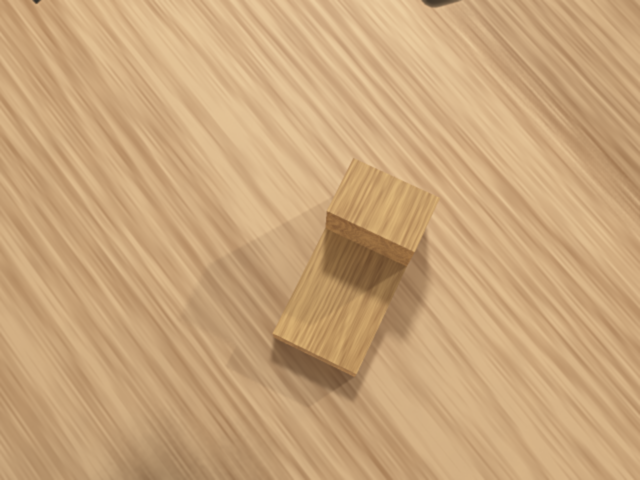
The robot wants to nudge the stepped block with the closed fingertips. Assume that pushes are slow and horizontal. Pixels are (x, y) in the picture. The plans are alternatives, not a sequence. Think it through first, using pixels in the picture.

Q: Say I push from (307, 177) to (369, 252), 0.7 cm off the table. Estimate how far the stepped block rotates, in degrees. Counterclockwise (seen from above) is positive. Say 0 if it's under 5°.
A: Center of mass: (363, 251)
Looking along the push, its line passes 0.5 cm left of the center of mass.
Pushing on the left turns it clockwise.
Answer: -19

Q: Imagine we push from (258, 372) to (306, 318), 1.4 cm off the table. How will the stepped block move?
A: Center of mass: (363, 251)
The line of the push goes through the center of mass.
That leaves almost no lever to turn it.
Answer: It slides along with almost no turn.
